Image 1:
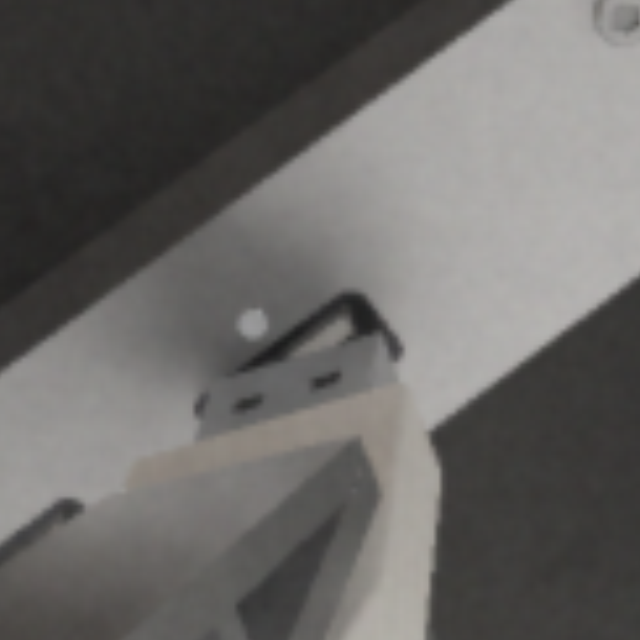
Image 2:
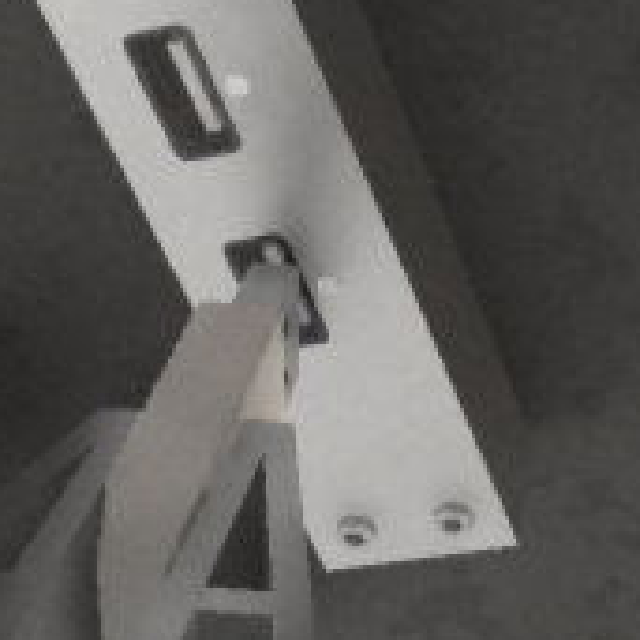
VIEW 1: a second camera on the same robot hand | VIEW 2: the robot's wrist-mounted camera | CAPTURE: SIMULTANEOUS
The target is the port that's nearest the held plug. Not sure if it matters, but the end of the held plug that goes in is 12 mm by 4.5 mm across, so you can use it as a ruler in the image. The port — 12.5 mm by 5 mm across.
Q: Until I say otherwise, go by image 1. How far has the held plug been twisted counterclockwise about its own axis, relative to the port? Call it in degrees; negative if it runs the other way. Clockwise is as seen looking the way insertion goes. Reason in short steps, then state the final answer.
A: Across its leading end, its midline runs from (222, 409) to (392, 359)
Matched to the port, that would run from (235, 431) to (379, 337)
So it's rolled about 17° clockwise
Answer: -17

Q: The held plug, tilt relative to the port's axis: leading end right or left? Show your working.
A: Leading end at (307, 384)
10 mm back along its center line: (291, 453)
If it were straight, that would be at (316, 439)
The difference has a component of 26.9 px left
At about 16.08 px/mm, that's 26.9 / 16.08 = 1.7 mm
Its back end leans asin(1.7 / 10) = 10° that way, so its leading end points right
Answer: right
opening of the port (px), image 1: (299, 379)
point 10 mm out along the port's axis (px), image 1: (307, 433)
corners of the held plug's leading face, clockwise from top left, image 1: (211, 380), (381, 330), (402, 388), (233, 438)
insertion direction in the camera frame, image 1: [-0.22, -0.19, 0.96]
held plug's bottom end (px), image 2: (276, 317)
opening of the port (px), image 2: (276, 293)
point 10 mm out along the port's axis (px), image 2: (255, 367)
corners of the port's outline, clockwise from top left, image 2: (228, 248), (278, 239), (323, 337), (275, 345)
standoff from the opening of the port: 2.7 mm
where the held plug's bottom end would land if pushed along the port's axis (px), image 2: (282, 298)
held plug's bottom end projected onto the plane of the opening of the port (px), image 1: (305, 370)

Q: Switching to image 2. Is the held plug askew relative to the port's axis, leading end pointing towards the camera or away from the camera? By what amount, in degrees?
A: away, 9°

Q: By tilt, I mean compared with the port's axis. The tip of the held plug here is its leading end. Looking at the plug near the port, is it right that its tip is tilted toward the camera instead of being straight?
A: No
